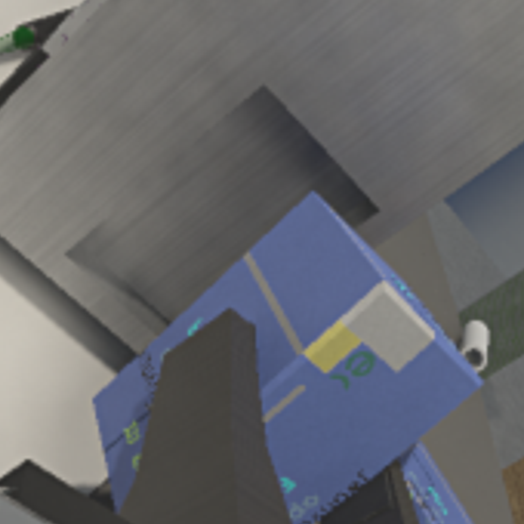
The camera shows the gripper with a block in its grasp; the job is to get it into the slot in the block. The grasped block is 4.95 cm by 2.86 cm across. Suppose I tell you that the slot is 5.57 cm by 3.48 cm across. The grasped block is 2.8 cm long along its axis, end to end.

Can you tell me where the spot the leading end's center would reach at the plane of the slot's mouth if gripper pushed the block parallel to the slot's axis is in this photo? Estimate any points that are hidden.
(257, 237)
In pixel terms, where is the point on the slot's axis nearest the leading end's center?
(206, 334)
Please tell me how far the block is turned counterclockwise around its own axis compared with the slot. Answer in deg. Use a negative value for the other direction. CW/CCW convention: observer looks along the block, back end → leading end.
0.0
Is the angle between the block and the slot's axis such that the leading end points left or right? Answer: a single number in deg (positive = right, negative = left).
-17.7
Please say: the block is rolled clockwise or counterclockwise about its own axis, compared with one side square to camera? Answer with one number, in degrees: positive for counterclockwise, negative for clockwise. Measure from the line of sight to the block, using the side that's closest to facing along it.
20.7
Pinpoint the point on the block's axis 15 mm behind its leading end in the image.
(281, 397)
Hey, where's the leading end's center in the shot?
(253, 340)
